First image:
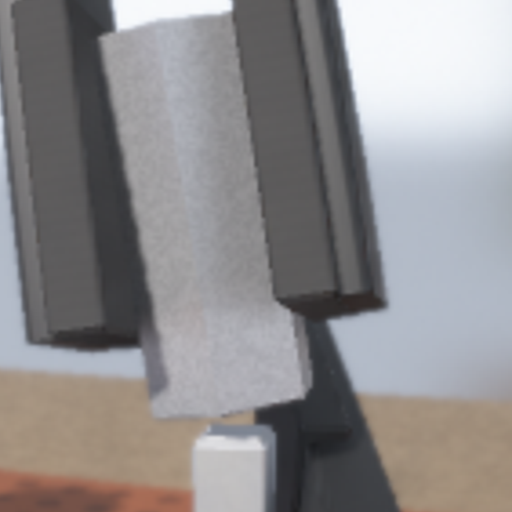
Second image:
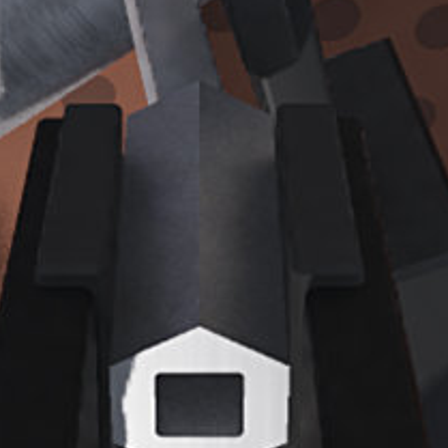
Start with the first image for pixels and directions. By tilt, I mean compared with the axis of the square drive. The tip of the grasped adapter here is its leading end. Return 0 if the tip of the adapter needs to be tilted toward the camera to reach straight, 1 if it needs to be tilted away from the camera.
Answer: 1

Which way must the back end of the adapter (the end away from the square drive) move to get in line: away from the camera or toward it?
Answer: Toward it

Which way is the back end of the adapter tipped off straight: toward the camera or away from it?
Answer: The back end is tipped away from the camera.

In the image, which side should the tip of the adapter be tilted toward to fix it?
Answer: Left

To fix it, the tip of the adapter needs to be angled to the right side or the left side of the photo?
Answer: It needs to be angled to the left side.

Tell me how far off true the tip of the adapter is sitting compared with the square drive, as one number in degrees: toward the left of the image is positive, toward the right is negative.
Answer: -9°

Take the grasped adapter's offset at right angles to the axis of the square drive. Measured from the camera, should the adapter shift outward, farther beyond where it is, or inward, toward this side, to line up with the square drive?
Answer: Inward

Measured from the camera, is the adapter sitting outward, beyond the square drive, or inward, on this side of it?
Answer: Outward

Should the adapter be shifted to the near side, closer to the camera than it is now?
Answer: Yes
